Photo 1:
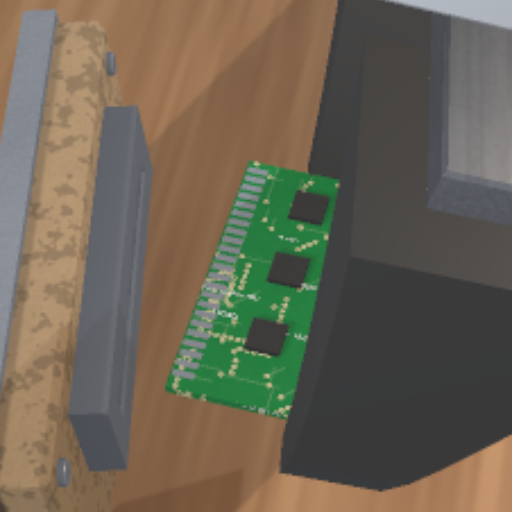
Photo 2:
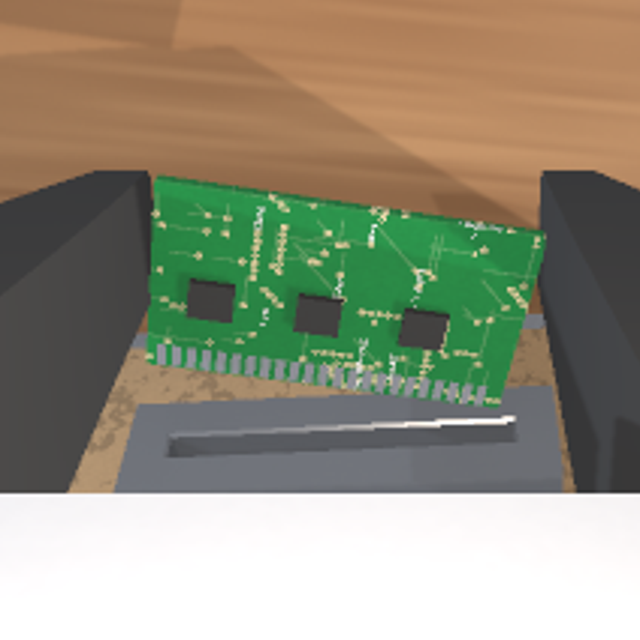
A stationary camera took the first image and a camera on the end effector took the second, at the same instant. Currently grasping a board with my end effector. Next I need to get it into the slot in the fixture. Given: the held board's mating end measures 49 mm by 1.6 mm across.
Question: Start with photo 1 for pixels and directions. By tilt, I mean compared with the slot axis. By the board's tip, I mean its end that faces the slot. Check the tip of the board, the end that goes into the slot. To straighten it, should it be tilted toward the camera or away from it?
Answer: Toward the camera
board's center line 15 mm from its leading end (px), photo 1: [296, 289]
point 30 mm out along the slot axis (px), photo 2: [311, 290]
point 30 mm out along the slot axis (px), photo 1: [311, 270]
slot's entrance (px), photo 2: [339, 437]
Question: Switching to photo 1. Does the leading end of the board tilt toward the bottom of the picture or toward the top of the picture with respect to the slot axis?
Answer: up
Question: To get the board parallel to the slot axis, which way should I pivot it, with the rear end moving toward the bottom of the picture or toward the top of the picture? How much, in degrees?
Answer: up, 15 deg
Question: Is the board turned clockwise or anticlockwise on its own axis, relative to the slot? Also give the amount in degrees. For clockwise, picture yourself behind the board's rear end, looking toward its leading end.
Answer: 0 deg
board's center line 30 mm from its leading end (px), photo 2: [355, 206]
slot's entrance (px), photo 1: [132, 278]
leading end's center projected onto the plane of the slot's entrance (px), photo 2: [336, 442]
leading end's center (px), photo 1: [209, 269]
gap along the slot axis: 13 mm
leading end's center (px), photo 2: [325, 383]
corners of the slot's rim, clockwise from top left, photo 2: [171, 435], [512, 420], [514, 439], [166, 455]
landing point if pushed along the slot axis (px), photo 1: [131, 273]
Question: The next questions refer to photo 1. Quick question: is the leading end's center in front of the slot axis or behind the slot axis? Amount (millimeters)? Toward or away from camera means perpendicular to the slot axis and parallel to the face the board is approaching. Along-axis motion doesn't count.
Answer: 0 mm
